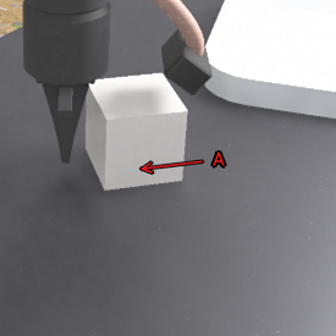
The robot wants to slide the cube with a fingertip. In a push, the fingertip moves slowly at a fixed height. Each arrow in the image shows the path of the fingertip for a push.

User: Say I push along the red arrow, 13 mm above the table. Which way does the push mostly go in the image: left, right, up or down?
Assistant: left

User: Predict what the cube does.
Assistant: It slides, and turns clockwise by about 40° (seen from above).
